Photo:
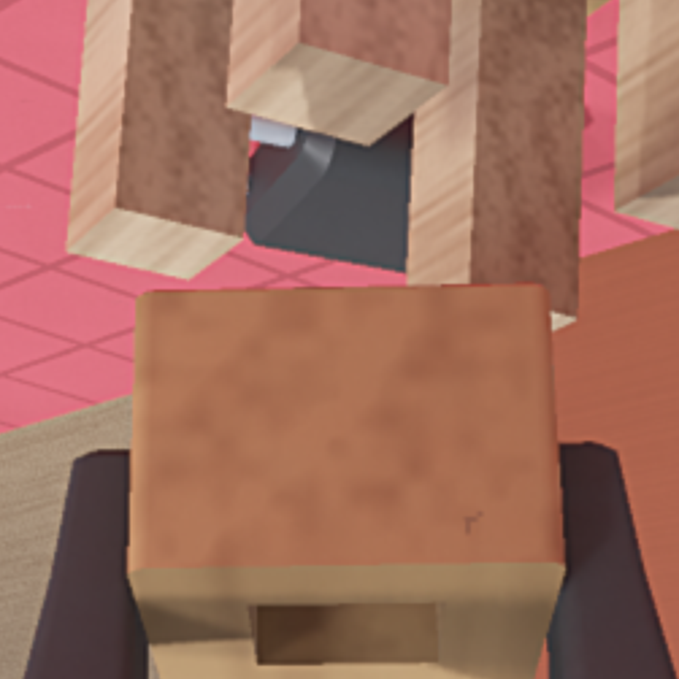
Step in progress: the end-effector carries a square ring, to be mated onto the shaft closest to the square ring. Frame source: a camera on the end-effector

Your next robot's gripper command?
Swing the square ring's rear end 4° left and 8° to the far side, pivoting on its leading end. Twist it 28° clockwise, as seen from its rear end. Shift the square ring 1.4 mm left and 3.1 mm to the near side. Then guide it straight on.
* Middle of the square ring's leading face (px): x=343, y=376
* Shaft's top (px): x=335, y=96
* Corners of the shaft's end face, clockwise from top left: x=226, y=107, x=298, y=42, x=448, y=85, x=368, y=145
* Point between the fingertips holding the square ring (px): x=344, y=467
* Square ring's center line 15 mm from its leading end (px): x=346, y=616
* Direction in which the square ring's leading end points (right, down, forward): [-0.01, -0.94, 0.34]
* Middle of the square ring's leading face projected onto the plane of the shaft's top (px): x=357, y=120
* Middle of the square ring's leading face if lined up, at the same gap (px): x=320, y=358
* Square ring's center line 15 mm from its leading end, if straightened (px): x=329, y=625
